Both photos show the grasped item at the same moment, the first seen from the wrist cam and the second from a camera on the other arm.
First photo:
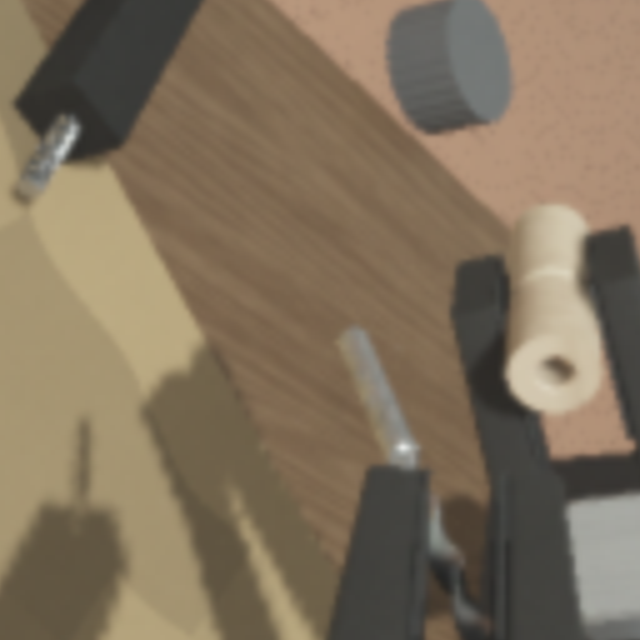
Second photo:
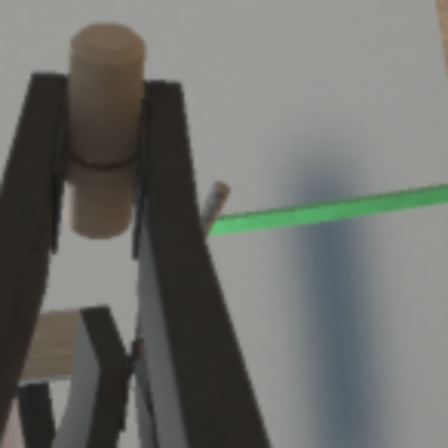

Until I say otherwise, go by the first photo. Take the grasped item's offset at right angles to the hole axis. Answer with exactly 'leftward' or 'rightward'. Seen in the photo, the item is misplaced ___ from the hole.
leftward

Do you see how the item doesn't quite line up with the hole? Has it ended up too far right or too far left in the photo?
It's ended up too far left.

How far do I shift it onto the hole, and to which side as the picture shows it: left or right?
24 mm to the right

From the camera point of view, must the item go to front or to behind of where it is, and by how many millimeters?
To behind, 4 mm

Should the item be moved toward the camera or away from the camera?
away from the camera

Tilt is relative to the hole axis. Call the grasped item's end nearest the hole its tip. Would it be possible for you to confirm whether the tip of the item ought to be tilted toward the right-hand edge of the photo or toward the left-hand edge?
It ought to be tilted toward the right-hand edge.

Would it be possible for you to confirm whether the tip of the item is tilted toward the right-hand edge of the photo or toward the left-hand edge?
It is tilted toward the left-hand edge.
